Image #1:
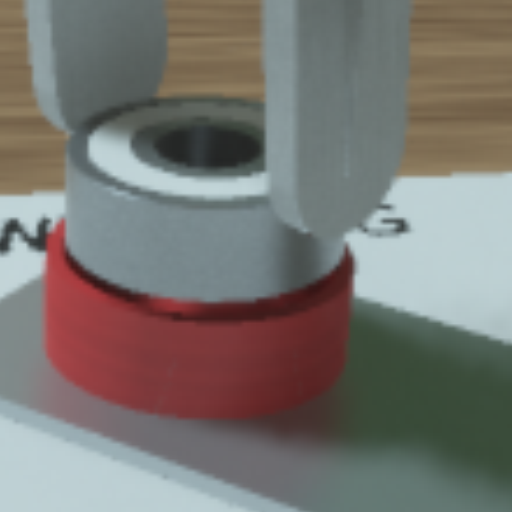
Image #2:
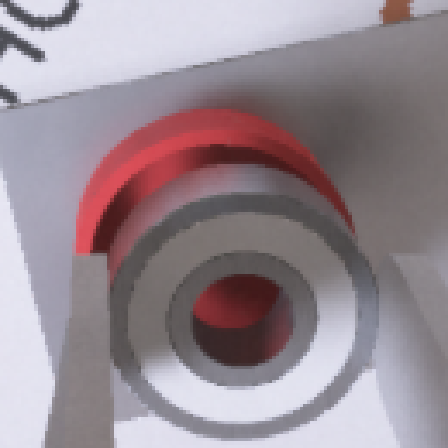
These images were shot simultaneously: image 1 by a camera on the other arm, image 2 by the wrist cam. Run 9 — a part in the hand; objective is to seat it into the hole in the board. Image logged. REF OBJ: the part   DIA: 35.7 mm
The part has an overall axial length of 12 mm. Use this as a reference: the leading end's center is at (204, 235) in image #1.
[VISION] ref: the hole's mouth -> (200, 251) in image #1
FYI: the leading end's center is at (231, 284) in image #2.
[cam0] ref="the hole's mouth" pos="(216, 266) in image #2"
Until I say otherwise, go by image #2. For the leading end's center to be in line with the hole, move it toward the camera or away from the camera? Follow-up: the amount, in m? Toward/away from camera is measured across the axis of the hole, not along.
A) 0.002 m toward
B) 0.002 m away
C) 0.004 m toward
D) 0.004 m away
A
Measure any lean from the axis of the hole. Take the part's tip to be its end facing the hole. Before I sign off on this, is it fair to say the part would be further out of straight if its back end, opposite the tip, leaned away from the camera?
Yes
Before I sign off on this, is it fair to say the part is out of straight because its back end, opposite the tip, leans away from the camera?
Yes
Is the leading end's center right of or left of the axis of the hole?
right
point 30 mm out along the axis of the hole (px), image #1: (215, 30)
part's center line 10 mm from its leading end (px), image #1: (207, 163)
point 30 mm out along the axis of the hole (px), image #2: (242, 351)
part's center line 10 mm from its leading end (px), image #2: (240, 313)
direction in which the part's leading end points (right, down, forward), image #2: [0.00, -0.30, 0.96]
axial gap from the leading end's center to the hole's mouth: 0.003 m
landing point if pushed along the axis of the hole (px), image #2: (229, 276)
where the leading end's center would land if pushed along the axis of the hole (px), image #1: (203, 259)
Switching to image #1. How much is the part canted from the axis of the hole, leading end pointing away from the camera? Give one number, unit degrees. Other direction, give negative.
+2
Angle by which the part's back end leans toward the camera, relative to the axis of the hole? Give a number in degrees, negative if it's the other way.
+2
